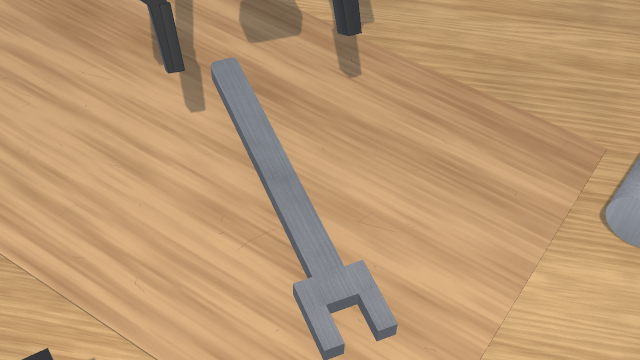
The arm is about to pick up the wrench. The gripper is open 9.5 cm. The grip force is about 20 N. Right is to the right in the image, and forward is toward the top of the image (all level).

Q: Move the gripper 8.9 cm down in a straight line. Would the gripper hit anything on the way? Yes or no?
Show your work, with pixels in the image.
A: Path of the gripper's tip: (264, 51) to (268, 154)
Height above the table: 7.6 cm to -1.3 cm
After 7.2 cm, a finger hits the table at (184, 151).
Answer: Yes
